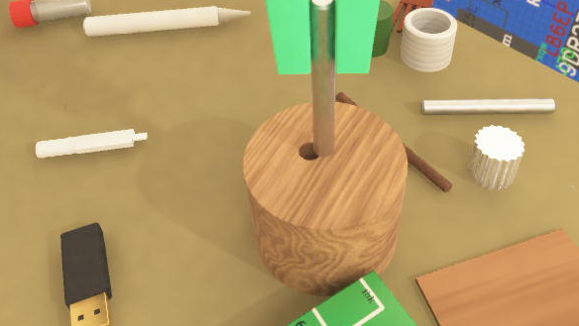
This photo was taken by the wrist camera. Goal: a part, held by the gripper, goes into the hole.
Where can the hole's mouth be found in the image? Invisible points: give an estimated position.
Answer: (309, 150)
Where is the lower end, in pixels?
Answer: (324, 150)
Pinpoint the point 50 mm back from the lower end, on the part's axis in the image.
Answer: (322, 34)
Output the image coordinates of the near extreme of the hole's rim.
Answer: (310, 159)
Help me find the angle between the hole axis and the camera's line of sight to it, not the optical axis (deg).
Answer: 41 degrees
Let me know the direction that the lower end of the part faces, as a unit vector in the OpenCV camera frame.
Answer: [0.03, 0.75, 0.67]
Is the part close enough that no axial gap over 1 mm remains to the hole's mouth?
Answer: Yes
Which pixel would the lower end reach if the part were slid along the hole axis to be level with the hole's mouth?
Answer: (324, 151)
